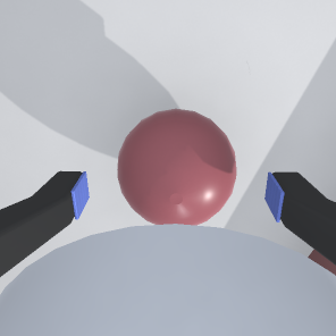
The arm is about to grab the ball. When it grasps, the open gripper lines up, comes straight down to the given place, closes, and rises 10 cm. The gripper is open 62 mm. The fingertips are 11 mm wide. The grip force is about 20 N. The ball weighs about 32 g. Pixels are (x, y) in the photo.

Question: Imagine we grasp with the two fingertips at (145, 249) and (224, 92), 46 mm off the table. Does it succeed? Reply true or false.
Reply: false
